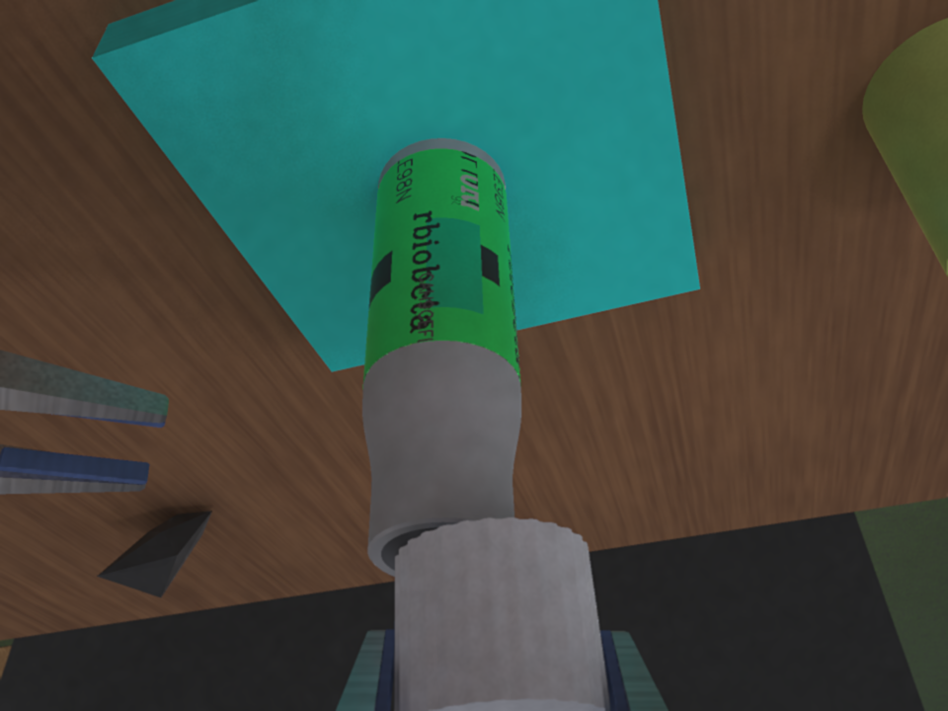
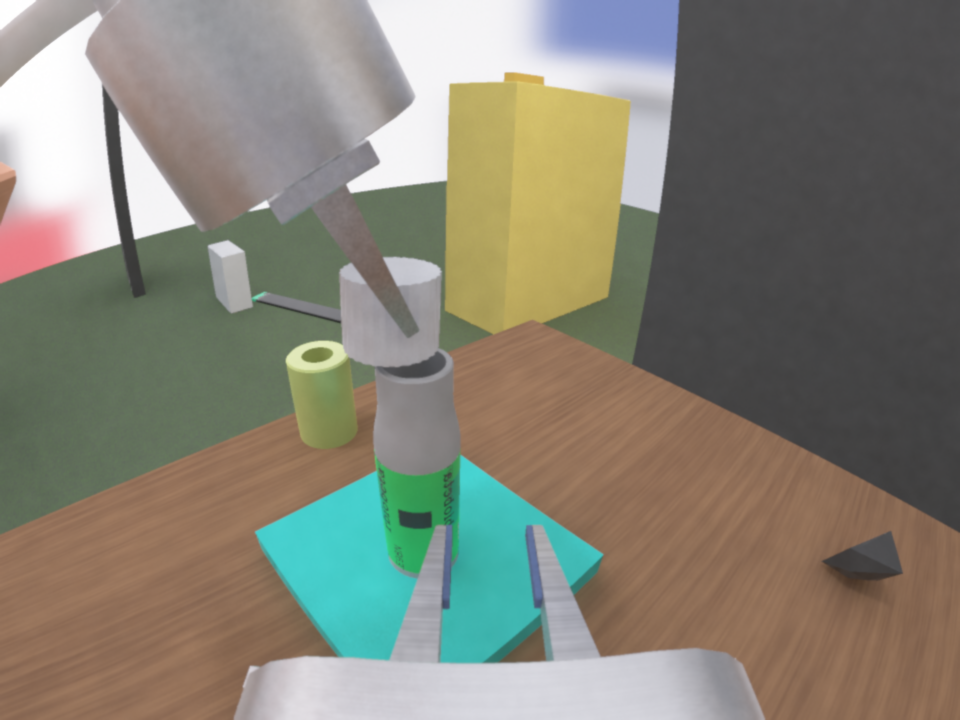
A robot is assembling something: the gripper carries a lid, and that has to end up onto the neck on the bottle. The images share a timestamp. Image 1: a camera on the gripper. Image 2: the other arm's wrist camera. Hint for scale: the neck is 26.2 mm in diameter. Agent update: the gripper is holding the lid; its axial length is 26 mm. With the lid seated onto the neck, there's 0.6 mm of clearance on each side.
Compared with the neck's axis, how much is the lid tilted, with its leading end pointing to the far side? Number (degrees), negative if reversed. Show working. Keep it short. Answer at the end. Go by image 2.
If it were straight, the lid would be seen about 63° from end-on
It's seen about 65° from end-on
Its back end leans 65 - 63 = 2° to the far side, so its leading end points to the near side
Answer: -2

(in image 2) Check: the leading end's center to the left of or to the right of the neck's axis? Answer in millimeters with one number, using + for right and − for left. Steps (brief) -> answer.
Leading end at (390, 344), neck at (413, 361)
Gap along the axis ≈ 3.2 mm
Pushed straight on, it lands at (391, 353)
Its miss has a component of 22.2 px left
Scale that way ≈ 2.98 px/mm
Offset = 22.2 / 2.98 = 7.4 mm
Answer: -7.4

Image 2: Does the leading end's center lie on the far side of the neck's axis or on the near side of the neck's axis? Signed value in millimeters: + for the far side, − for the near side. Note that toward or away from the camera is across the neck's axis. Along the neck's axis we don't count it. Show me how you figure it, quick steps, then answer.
Image 2: leading end at (390, 344), neck at (413, 361)
Image 1: leading end at (491, 558), neck at (442, 555)
Let g be the gap along the axis, d the offset away from image 2's camera, and s the offset to the right in image 2
s ≈ -7.5 mm
In image 2 it looks 6.0 mm out along the axis: 0.87 g + 0.49 d + 0.01 s = 6.0
In image 1 it looks 8.3 mm across the axis (right is positive): 0.97 d - 0.26 s = 8.3
Solving: g = 3.3 mm, d = 6.5 mm
Answer: 6.5

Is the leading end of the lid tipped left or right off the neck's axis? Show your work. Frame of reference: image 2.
Leading end at (390, 344)
20 mm back along its center line: (390, 288)
If it were straight, that would be at (388, 289)
The difference has a component of 2.2 px right
At about 3.11 px/mm, that's 2.2 / 3.11 = 0.7 mm
Its back end leans asin(0.7 / 20) = 2° that way, so its leading end points left
Answer: left
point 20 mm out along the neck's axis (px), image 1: (442, 672)
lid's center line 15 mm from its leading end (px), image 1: (498, 649)
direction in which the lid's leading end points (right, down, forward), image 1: [-0.05, -0.81, 0.59]
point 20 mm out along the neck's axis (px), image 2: (412, 305)
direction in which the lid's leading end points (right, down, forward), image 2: [-0.06, 0.89, 0.46]
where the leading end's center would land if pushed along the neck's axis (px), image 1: (491, 540)
